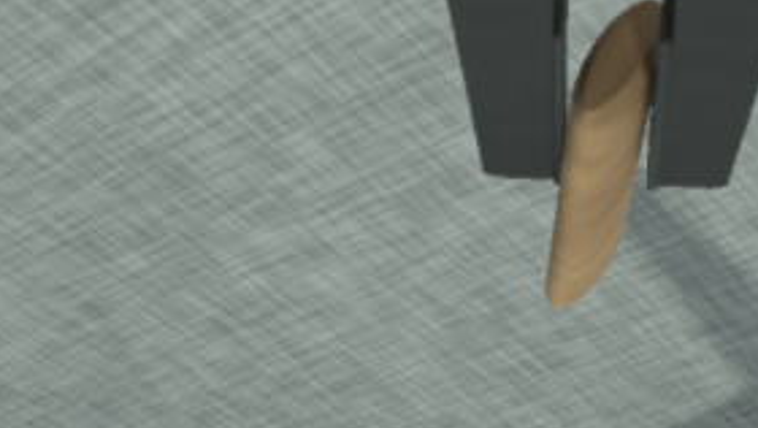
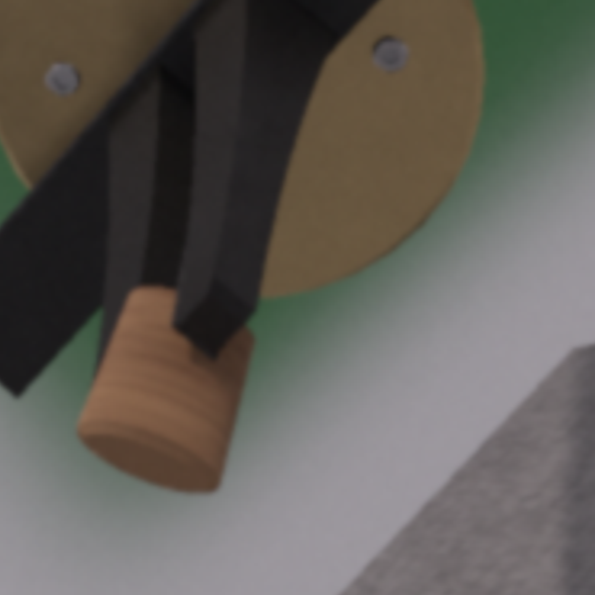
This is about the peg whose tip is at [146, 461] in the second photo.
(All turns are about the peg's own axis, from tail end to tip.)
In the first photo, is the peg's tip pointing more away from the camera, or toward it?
away
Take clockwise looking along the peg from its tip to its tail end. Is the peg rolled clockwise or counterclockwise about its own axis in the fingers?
counterclockwise
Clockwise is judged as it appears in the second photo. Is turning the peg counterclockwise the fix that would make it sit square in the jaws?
no
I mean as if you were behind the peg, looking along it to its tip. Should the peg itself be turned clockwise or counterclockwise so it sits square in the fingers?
counterclockwise
